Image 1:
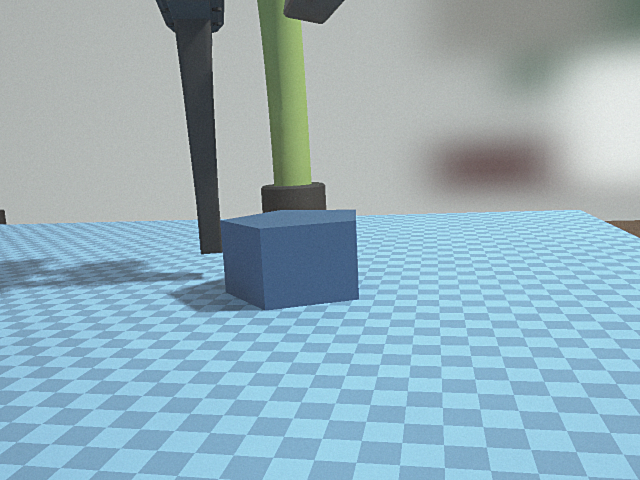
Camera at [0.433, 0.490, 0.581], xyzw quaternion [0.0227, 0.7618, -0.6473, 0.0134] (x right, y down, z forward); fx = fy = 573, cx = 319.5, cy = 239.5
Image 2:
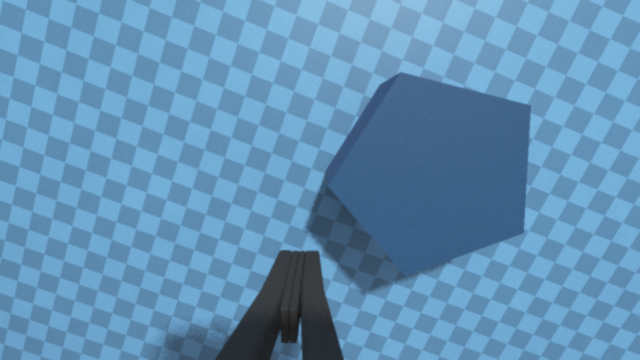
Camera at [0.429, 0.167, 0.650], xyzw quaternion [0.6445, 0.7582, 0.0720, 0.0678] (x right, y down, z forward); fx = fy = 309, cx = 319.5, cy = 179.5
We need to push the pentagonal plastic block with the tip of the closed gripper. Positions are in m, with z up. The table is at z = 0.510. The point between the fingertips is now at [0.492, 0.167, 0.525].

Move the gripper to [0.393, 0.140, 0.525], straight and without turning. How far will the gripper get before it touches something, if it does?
All the way

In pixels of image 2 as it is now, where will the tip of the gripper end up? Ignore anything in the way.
[267, 9]

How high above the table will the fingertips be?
0.015 m
